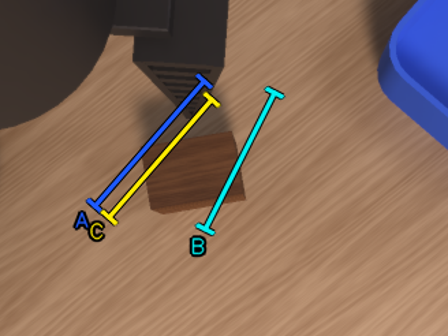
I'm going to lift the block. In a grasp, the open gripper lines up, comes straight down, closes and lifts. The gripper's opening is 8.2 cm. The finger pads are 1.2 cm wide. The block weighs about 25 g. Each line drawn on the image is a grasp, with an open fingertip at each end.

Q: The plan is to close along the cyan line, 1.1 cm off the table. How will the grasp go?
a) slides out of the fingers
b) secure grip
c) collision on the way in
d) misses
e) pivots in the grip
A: a
